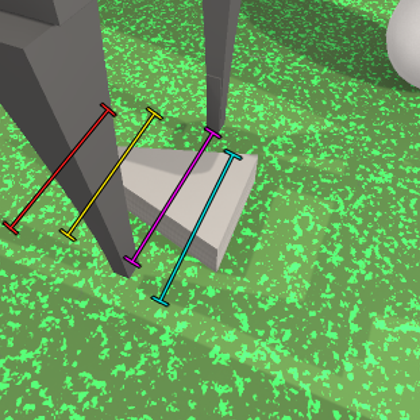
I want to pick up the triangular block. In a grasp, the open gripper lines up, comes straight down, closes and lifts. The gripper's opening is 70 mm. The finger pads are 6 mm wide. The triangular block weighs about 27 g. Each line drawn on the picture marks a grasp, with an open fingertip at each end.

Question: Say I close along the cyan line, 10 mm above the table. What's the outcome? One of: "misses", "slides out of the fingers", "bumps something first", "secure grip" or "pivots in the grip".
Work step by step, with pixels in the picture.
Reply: Open fingertips: (160, 301) and (233, 154)
Way in: clear.
The fingers overlap it by 7 mm from their tips.
Width at the pads: 41 mm
Once gripped, the pads press on it about 15° from head-on.
Weight: about 27 g
Center of mass: (177, 191), 14 mm horizontally from the middle of where it's gripped
The pads can hold that.
Answer: secure grip
